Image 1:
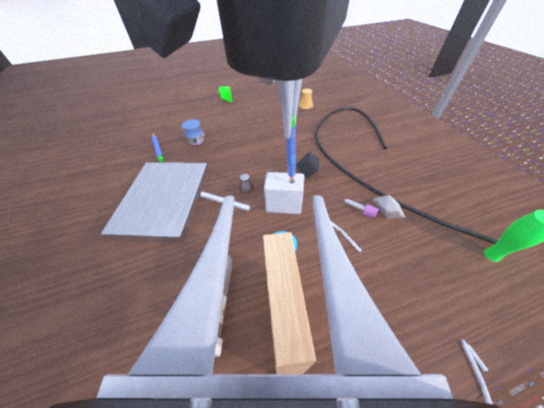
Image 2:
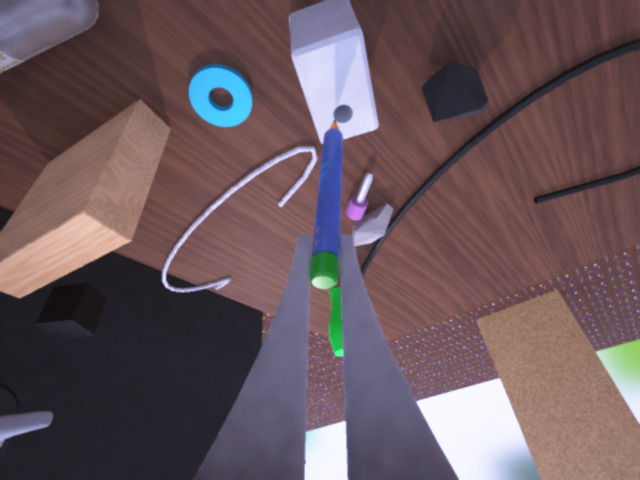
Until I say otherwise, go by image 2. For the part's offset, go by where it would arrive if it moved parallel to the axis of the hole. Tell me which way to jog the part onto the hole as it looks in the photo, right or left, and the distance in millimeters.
Right, 5 millimeters
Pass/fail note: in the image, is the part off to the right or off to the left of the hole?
Off to the left
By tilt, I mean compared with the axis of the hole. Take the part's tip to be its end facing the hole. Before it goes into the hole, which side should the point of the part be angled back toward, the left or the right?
It should be angled back toward the left.
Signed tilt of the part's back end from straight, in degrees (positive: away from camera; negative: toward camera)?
-3°
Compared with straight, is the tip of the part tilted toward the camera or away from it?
The tip is tilted 3° away from the camera.
